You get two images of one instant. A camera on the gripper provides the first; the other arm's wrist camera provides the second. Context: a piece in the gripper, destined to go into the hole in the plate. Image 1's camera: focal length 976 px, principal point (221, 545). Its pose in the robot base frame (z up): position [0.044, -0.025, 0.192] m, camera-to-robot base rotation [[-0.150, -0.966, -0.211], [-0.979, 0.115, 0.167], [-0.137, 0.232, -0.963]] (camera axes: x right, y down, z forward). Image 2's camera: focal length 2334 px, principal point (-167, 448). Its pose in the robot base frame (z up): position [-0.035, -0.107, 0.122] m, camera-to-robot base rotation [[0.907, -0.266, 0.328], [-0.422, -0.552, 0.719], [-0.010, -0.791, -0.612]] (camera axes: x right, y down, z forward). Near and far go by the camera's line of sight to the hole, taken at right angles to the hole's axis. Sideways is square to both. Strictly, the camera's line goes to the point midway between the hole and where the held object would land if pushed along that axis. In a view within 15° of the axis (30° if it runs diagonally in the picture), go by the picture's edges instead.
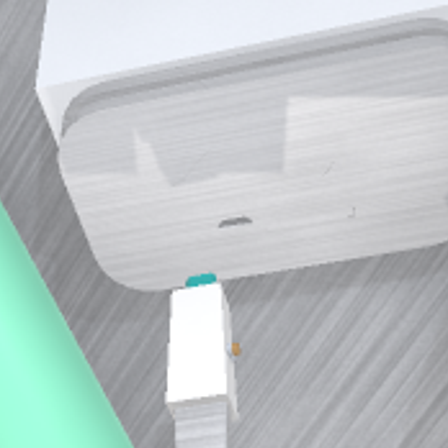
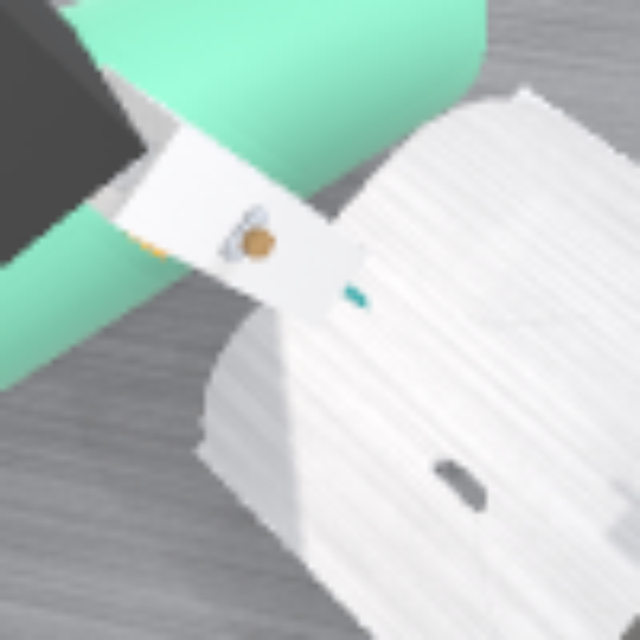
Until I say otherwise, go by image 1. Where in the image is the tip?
(200, 276)
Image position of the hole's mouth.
(234, 222)
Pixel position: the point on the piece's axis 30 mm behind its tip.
(202, 432)
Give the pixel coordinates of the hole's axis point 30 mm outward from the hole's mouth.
(237, 348)
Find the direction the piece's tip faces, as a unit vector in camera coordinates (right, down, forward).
[-0.02, -0.89, 0.45]
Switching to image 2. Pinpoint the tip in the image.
(349, 289)
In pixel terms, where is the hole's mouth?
(460, 482)
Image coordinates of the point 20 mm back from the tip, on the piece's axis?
(170, 180)
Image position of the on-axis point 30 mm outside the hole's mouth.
(244, 312)
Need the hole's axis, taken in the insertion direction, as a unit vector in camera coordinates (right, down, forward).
[0.64, 0.38, 0.67]
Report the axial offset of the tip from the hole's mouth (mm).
18 mm
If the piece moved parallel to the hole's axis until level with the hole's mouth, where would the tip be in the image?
(470, 392)
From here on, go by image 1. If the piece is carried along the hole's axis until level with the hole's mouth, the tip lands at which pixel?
(201, 202)
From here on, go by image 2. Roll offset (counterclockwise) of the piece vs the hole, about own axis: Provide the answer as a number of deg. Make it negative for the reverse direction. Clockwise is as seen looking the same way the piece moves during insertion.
2
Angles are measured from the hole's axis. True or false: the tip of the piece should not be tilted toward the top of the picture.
True
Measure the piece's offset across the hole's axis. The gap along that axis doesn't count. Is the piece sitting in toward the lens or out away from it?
out
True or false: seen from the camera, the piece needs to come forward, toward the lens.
True
